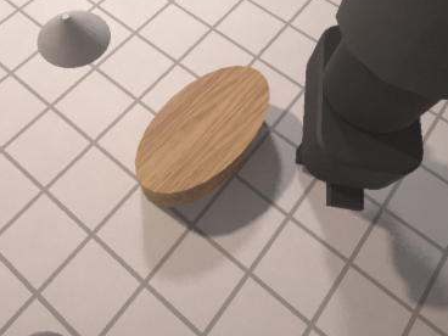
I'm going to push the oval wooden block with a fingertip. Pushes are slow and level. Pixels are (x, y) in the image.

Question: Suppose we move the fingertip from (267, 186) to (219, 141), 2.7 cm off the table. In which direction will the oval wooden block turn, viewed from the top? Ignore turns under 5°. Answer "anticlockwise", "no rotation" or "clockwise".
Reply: no rotation
